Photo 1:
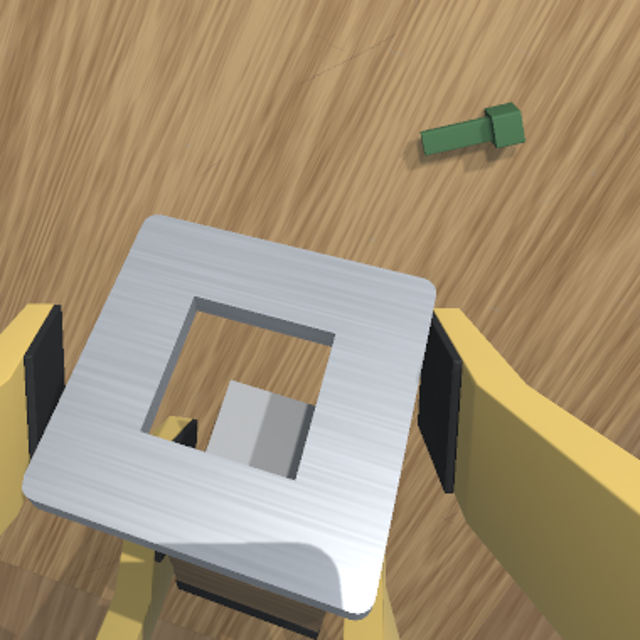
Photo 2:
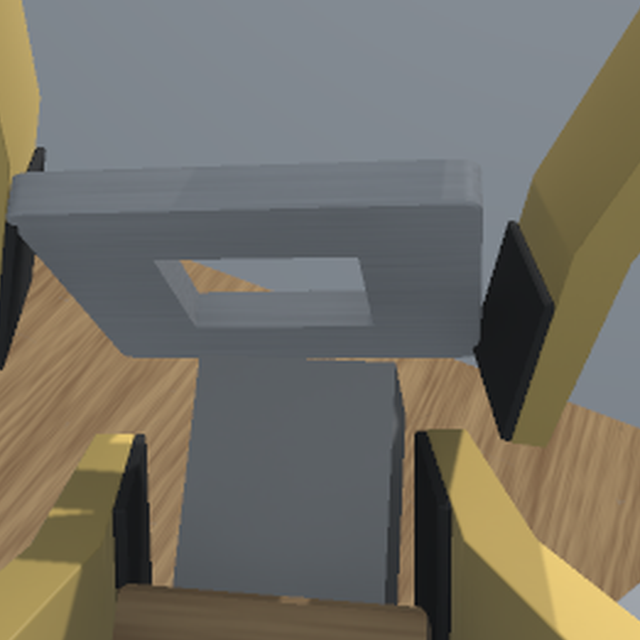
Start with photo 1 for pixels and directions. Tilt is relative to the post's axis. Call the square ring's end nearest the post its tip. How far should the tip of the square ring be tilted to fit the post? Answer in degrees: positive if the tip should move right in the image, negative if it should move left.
-2°
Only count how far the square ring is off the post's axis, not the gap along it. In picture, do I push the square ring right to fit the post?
Yes
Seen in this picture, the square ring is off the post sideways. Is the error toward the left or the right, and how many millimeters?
Toward the left, 4.3 mm
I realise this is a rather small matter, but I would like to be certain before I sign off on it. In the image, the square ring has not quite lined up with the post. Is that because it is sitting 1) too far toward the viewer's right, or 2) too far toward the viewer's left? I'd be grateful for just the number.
2
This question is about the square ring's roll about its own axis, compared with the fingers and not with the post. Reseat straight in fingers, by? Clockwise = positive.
-18°
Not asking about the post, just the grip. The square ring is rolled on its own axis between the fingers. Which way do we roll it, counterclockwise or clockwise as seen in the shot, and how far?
Counterclockwise, 18°
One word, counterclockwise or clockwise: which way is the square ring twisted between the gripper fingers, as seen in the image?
clockwise
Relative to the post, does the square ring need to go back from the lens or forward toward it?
Forward toward the lens, 4.9 mm.
